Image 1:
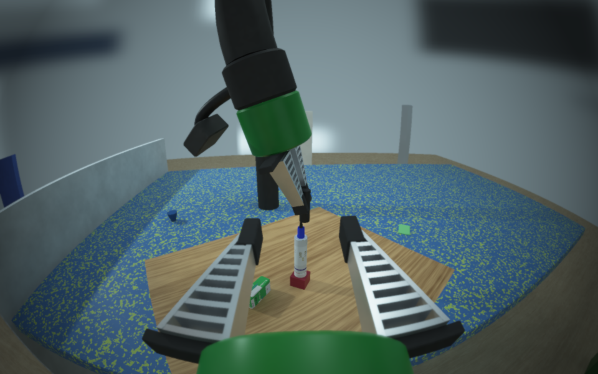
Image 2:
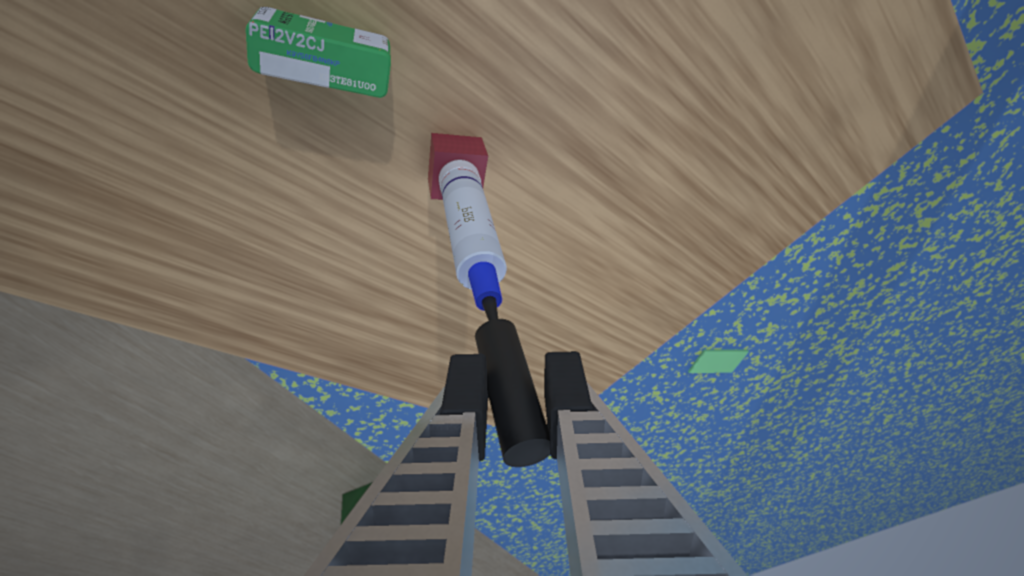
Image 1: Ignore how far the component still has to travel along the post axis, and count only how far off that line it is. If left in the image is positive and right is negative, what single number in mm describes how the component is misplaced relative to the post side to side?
-4.2 mm
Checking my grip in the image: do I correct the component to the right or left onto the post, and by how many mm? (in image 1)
Left, 4.2 mm
